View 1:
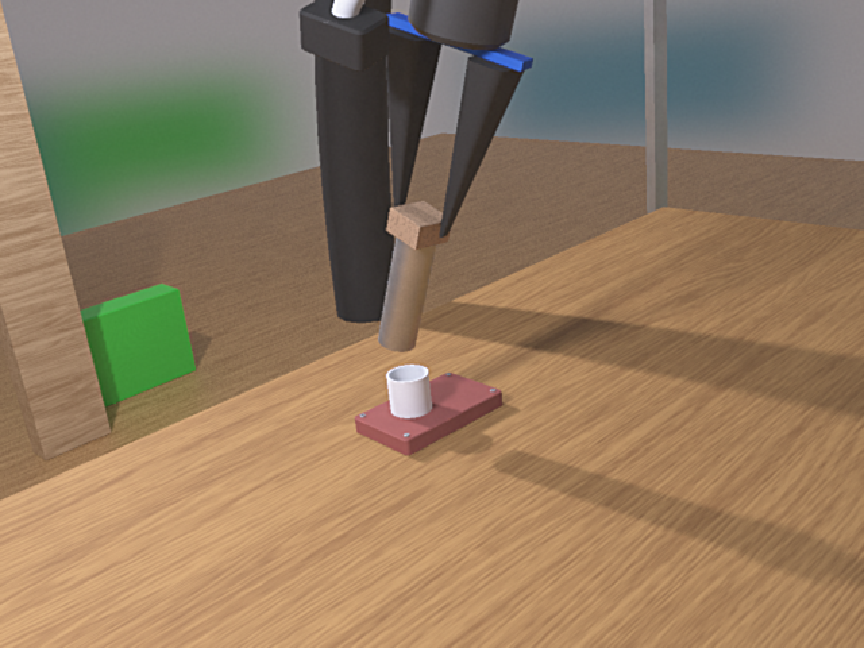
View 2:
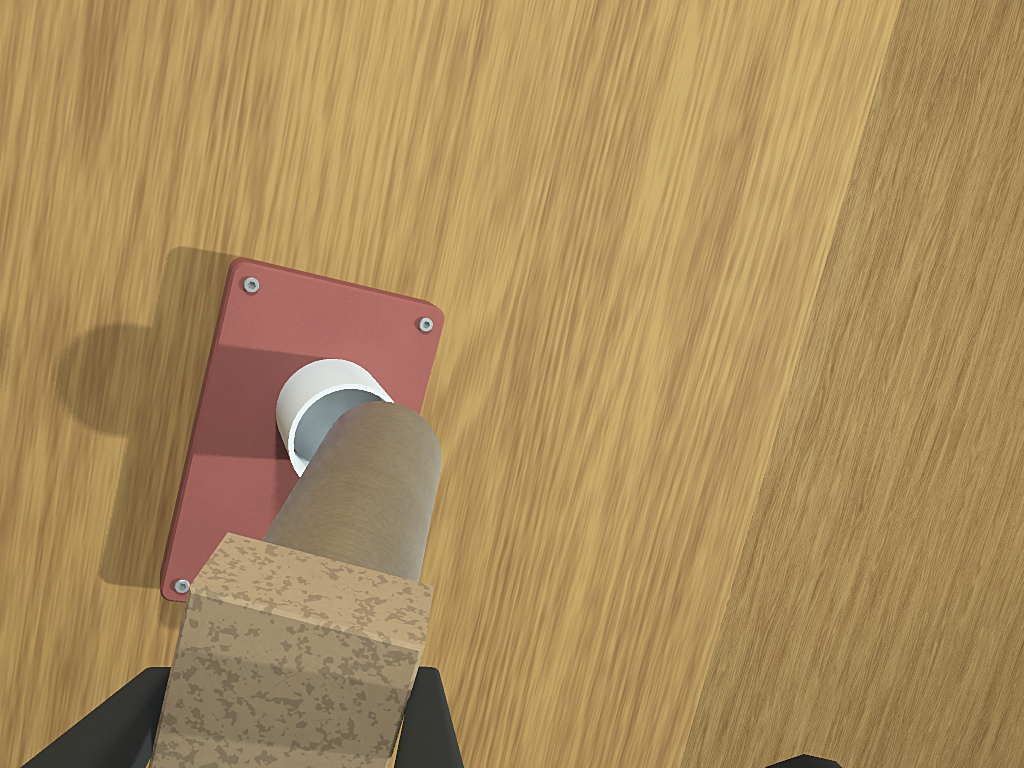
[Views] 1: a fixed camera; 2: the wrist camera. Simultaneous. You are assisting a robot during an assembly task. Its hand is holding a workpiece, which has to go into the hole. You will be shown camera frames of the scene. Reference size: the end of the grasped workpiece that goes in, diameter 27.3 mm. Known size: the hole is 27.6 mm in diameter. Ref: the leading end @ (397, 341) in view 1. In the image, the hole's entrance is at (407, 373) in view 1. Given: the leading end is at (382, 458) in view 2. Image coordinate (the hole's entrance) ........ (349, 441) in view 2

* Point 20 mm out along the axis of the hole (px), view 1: (404, 348)
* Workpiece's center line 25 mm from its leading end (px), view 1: (402, 311)
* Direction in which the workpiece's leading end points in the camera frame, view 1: [-0.18, 0.84, 0.52]
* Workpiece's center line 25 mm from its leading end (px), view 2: (366, 498)
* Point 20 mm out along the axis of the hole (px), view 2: (364, 466)
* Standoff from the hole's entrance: 27 mm
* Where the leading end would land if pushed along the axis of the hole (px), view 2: (360, 425)
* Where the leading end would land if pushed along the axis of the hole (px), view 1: (401, 374)
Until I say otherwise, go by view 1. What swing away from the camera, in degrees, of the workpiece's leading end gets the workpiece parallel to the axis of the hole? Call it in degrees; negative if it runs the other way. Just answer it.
-12
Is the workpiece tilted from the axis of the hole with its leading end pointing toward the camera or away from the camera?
Away
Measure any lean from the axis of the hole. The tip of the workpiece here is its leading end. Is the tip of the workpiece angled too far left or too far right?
Too far left
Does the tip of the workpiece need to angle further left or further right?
Further right
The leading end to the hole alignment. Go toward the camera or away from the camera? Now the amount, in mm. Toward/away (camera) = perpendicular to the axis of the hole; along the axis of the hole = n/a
1 mm away
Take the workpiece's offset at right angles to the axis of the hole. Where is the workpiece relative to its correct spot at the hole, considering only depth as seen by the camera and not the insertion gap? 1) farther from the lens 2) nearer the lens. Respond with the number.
2
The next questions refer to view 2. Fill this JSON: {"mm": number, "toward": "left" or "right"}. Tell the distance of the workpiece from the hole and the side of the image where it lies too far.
{"mm": 3, "toward": "right"}
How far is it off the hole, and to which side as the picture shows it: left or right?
3 mm to the right
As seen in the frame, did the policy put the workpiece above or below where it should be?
Above
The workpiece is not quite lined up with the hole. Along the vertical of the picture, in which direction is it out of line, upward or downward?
Upward
